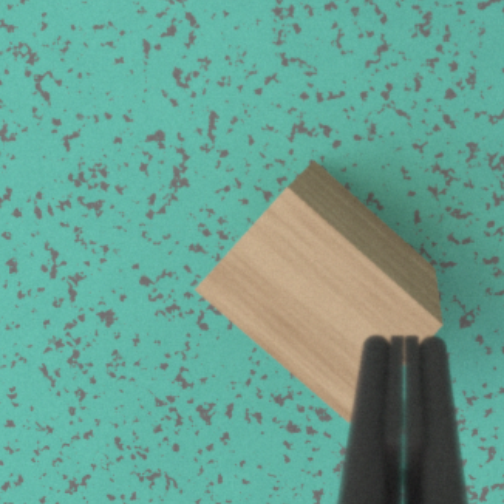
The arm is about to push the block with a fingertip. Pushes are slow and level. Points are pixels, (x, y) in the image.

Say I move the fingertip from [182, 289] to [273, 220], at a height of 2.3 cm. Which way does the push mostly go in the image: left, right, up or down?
right

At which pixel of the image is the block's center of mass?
[329, 277]

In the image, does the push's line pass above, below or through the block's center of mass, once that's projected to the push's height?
Above it

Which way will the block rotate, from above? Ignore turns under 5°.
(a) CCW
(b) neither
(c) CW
c
